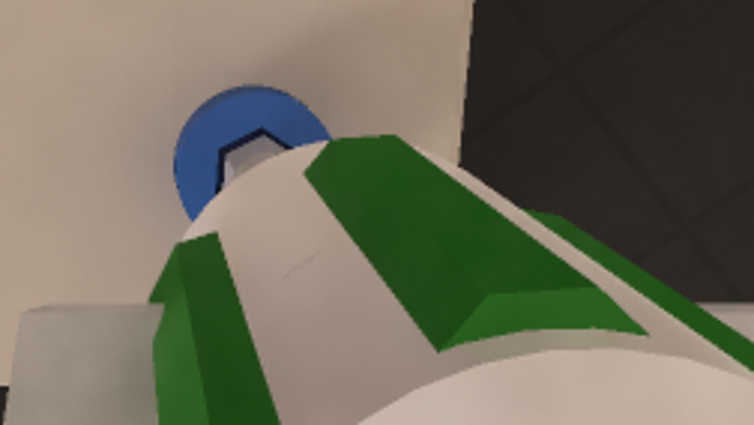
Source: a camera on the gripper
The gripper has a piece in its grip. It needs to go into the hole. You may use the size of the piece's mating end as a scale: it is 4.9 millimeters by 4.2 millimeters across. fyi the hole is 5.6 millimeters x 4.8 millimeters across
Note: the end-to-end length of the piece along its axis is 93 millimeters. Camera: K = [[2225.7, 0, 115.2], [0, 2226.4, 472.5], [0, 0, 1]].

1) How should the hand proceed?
It's lined up and straight, so slide it straight in.
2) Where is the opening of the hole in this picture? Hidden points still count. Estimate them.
(258, 175)
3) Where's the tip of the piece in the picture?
(260, 176)
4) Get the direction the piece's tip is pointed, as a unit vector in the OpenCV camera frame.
[0.00, -0.24, 0.97]
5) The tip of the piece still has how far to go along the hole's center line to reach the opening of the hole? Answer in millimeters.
Unclear from nearly end-on: probably 0 to 11 mm. A look from the side would settle it.
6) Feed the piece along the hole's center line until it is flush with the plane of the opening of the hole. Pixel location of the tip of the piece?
(258, 173)
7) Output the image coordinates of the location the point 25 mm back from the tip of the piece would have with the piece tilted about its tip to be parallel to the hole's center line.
(294, 235)
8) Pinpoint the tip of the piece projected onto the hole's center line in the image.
(260, 178)
